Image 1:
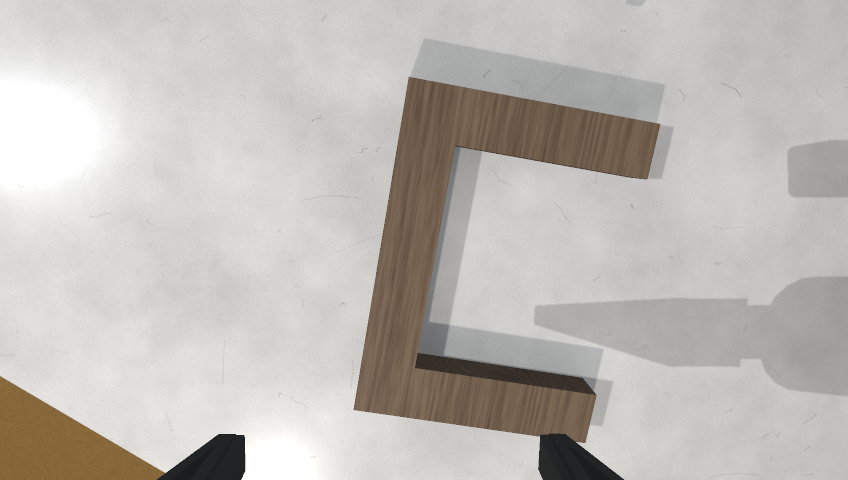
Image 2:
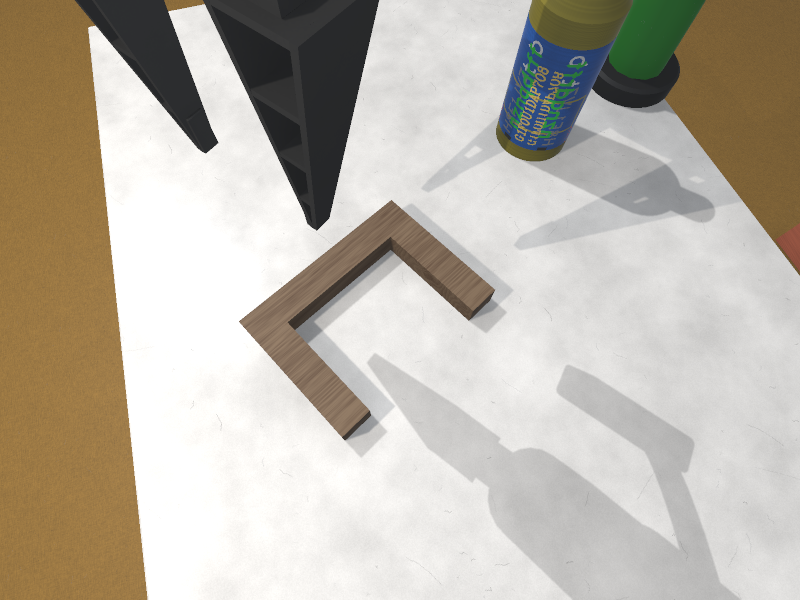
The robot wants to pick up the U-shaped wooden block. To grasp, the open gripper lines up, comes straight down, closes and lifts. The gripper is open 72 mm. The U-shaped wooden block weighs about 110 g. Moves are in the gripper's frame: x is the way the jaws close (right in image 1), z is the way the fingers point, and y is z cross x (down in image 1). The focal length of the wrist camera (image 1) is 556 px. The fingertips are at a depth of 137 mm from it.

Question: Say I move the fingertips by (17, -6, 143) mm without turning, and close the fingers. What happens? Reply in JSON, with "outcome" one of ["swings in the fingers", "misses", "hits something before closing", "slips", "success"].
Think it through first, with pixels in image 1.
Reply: Open fingertips: (358, 287) and (501, 288)
Their height above the table: 6 mm
Way in: clear.
The fingers overlap it by 15 mm from their tips.
Width at the pads: 25 mm
Once gripped, the pads press on it about 5° from head-on.
Weight: about 110 g
Center of mass: (469, 261), 36 mm horizontally from the middle of where it's gripped
The pads can hold that.
Answer: {"outcome": "success"}

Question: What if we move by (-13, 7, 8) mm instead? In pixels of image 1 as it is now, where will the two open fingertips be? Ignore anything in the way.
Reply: (205, 458) and (482, 457)

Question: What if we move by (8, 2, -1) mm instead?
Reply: (276, 461) and (569, 460)
